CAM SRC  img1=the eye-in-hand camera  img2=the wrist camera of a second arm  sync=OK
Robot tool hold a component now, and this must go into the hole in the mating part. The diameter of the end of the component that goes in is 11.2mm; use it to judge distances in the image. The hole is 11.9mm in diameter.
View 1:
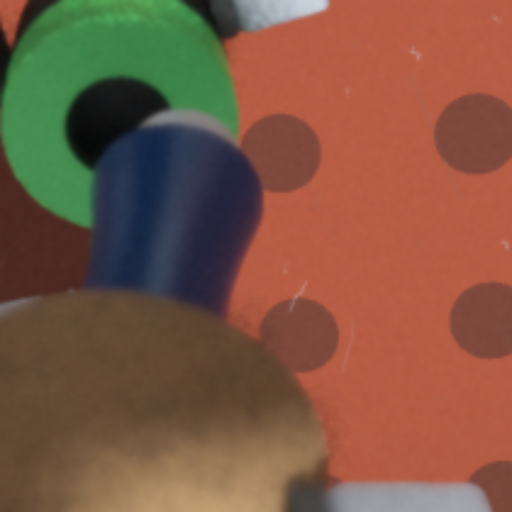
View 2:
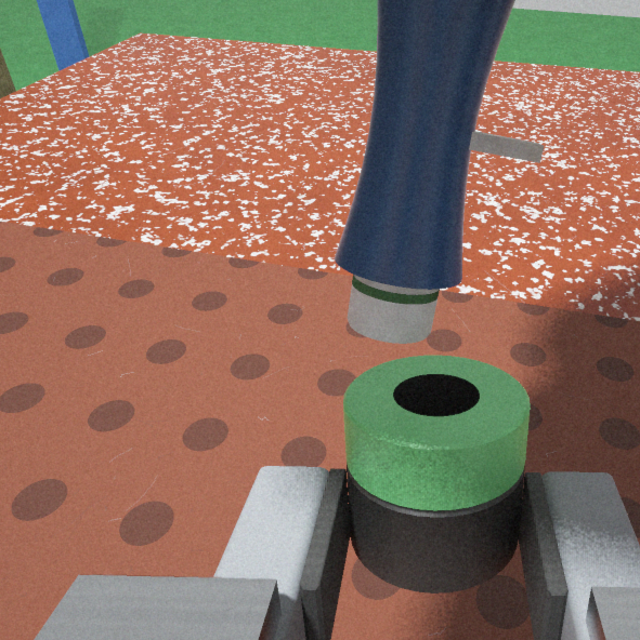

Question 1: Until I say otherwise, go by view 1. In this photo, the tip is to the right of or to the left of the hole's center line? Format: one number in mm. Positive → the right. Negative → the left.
6.5
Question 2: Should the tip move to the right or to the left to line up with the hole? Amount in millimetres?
6.5 mm left
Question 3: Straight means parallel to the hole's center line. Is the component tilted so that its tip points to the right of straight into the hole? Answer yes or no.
yes
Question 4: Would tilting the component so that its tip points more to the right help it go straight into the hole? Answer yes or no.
no
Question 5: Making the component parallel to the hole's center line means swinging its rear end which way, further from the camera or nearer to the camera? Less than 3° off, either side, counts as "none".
nearer
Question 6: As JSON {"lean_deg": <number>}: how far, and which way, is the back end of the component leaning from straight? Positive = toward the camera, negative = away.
{"lean_deg": -4}
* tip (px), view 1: x=185, y=156
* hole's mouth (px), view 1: x=119, y=128
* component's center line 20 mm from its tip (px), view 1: x=161, y=270
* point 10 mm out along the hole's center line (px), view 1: x=120, y=169
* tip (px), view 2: x=388, y=326
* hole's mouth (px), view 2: x=436, y=393
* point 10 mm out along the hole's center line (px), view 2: x=437, y=326
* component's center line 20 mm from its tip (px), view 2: x=414, y=174
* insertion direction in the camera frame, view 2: [-0.01, 0.92, 0.38]
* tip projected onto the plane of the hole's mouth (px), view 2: x=390, y=389
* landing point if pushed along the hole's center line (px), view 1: x=180, y=118
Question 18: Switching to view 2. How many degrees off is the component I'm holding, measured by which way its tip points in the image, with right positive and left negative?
-10°
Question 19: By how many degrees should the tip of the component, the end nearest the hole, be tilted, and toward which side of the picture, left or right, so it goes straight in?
10° to the right
